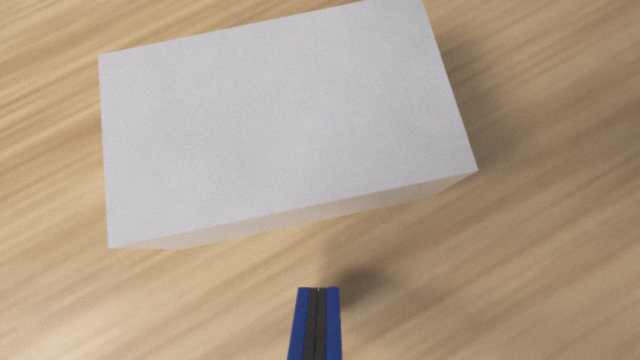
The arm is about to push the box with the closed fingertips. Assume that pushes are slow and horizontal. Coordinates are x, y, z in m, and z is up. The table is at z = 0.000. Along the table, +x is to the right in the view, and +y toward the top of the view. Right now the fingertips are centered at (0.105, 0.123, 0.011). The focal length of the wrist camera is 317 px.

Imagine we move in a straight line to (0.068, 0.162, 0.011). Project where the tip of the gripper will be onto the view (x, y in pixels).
(208, 186)

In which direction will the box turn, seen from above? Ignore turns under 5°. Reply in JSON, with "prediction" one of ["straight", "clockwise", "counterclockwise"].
{"prediction": "clockwise"}

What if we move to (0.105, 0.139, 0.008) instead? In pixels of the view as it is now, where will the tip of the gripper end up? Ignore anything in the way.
(319, 256)

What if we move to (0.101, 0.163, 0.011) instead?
(306, 182)

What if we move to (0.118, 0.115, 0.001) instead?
(359, 330)

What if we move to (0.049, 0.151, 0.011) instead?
(148, 218)
